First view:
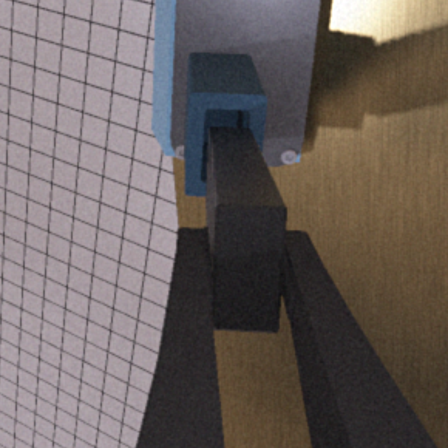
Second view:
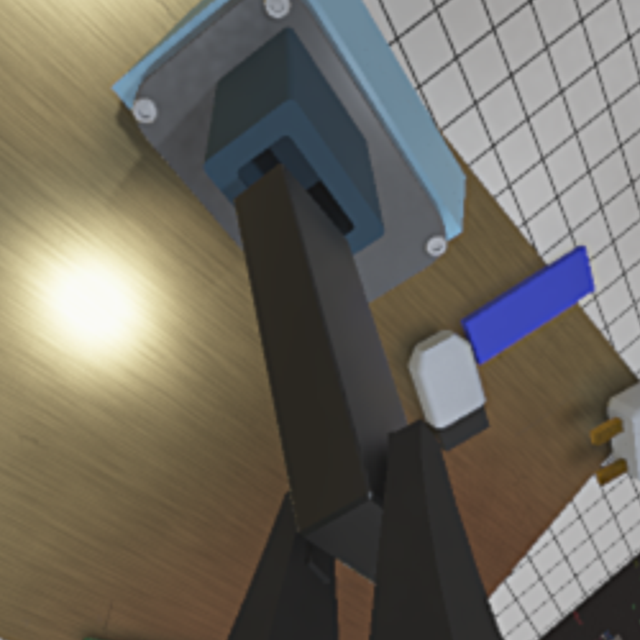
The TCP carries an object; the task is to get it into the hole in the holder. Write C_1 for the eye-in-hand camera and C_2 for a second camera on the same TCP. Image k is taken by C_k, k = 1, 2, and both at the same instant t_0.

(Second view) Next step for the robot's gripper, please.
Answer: Tilt the object's rear end 7.7 degrees left and 7.8 degrees to the near side, pivoting on its tip. Shift the object 1 mm right and 1 mm to the far side. Then push it straight in.

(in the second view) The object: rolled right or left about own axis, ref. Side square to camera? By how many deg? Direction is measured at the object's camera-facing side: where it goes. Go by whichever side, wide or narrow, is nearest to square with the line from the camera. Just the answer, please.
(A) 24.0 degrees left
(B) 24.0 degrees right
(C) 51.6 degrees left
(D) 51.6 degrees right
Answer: A

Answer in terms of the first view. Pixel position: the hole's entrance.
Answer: (224, 147)

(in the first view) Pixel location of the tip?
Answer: (227, 165)

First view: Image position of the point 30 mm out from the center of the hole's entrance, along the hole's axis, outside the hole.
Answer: (230, 187)

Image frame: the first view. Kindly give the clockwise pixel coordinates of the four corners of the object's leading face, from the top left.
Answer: (211, 128), (248, 129), (244, 202), (207, 200)

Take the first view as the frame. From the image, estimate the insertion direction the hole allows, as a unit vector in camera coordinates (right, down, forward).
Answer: [0.03, -0.37, 0.93]

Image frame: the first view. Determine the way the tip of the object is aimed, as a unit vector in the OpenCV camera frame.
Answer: [0.05, -0.19, 0.98]

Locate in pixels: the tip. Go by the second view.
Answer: (292, 220)

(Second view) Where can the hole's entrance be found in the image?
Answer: (297, 200)

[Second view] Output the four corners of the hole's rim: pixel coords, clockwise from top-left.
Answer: (234, 171), (287, 132), (356, 228), (306, 261)

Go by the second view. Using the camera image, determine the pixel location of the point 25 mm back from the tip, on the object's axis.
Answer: (312, 293)

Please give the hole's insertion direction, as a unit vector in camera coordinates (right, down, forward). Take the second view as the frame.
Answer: [-0.08, -0.70, 0.71]

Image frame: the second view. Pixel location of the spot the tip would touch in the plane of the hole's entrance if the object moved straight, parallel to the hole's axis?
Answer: (291, 196)

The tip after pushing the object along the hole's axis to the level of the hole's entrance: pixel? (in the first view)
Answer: (225, 151)
